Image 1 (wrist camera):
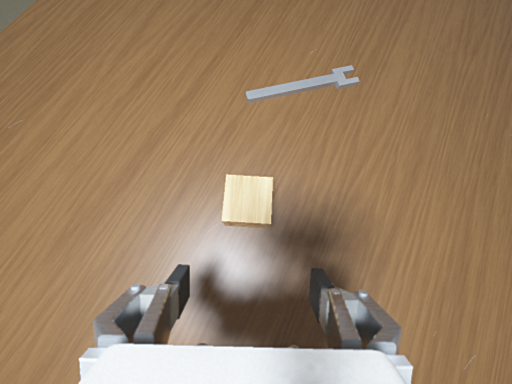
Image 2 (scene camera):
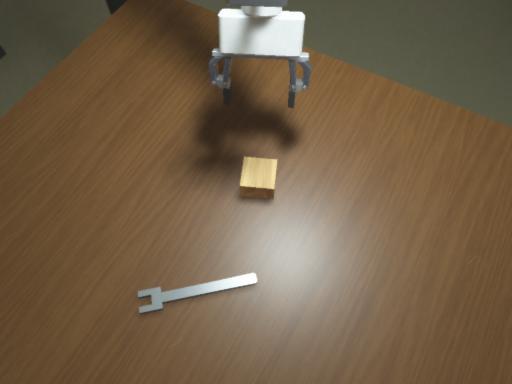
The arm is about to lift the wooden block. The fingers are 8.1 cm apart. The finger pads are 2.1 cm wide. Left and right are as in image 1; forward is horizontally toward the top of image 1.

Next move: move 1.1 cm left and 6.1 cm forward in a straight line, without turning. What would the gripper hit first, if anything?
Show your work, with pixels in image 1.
Path of the gripper's tip: (250, 282) to (236, 195)
Height above the table: 9.6 cm to 9.6 cm
Nothing is in the way.
Answer: Nothing
